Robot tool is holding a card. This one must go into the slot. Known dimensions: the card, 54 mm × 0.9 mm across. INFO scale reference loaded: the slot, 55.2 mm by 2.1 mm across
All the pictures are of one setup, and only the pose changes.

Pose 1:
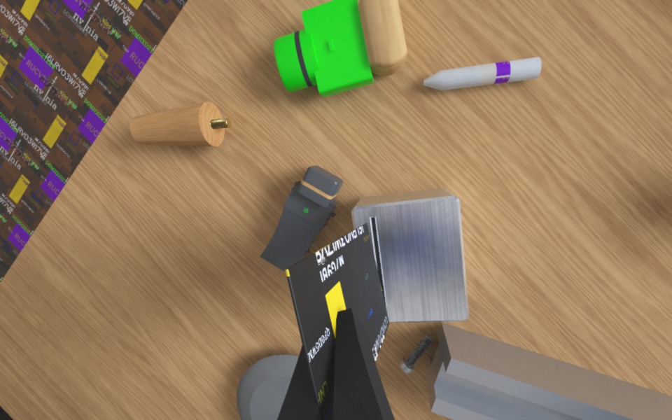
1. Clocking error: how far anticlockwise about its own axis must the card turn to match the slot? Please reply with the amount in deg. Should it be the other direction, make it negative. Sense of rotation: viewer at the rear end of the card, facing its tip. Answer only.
-6
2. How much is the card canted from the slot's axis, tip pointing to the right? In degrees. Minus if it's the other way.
9
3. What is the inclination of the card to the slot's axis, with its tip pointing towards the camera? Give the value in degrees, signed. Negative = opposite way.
-4
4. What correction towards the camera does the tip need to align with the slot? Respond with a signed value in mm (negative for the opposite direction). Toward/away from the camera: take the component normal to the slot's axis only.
0

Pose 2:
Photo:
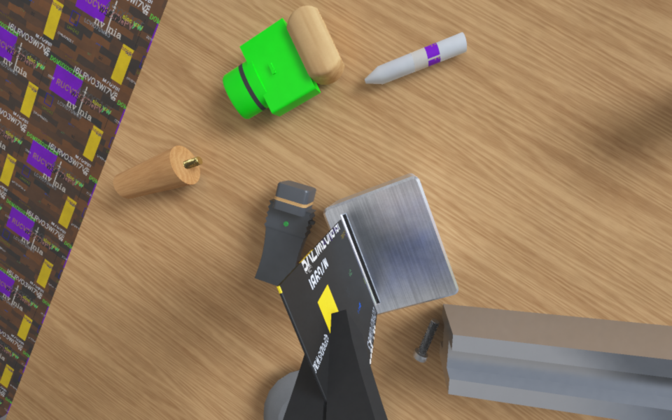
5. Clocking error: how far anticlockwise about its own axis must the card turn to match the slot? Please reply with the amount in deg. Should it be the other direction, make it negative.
0
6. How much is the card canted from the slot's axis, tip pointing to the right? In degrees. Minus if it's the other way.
0
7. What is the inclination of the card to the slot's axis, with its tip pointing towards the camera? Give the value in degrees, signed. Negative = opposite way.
0
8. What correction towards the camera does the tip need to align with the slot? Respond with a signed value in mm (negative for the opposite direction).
0
